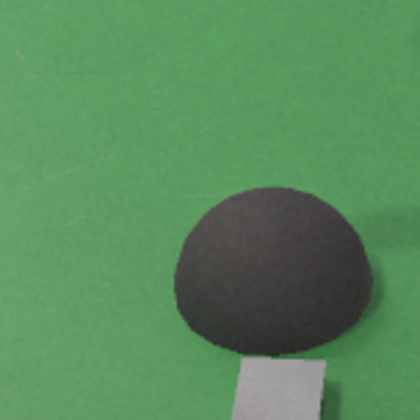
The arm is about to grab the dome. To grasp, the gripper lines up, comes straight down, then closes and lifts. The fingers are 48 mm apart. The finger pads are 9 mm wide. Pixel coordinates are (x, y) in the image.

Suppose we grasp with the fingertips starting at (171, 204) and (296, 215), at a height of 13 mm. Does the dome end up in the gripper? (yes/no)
no
